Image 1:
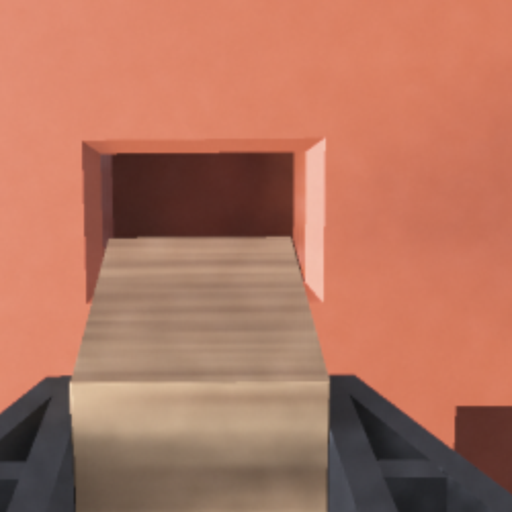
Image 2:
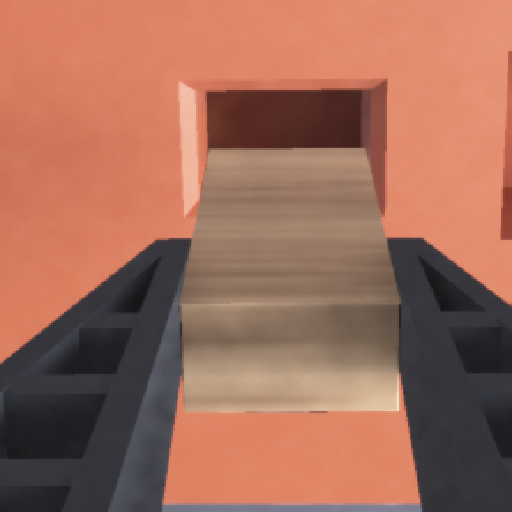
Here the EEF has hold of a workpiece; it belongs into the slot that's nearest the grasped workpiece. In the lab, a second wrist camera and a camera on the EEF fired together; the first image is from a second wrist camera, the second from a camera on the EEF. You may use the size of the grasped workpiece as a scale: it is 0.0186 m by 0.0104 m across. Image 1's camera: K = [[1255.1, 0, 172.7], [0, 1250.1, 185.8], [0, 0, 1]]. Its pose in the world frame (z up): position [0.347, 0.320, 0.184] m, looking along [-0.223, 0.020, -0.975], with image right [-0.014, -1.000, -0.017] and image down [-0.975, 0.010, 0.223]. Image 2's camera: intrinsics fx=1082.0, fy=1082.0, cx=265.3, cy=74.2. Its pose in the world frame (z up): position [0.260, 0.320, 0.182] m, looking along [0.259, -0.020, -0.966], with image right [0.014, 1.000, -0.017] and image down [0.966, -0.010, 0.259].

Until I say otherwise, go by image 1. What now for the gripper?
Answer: It's lined up and straight, so slide it straight in.
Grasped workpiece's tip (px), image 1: [200, 285]
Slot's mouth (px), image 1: [203, 222]
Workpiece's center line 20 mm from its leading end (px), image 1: [200, 353]
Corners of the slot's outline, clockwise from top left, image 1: [99, 157], [307, 154], [306, 286], [102, 288]
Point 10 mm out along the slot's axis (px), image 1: [204, 245]
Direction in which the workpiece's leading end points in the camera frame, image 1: [0.02, -0.22, 0.97]
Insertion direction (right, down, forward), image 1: [0.02, -0.22, 0.97]
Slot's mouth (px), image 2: [283, 149]
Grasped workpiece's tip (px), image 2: [287, 189]
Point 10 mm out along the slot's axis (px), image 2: [283, 175]
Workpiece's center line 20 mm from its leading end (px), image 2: [288, 259]
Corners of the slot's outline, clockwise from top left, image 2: [193, 94], [372, 93], [371, 203], [197, 204]
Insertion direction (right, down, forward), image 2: [0.02, -0.26, 0.97]
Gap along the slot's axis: 19.5 mm
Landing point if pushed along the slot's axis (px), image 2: [287, 138]
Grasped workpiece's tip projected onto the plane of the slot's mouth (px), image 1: [199, 236]

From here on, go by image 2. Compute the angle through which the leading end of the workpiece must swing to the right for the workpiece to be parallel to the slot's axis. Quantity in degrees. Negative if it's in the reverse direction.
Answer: 0
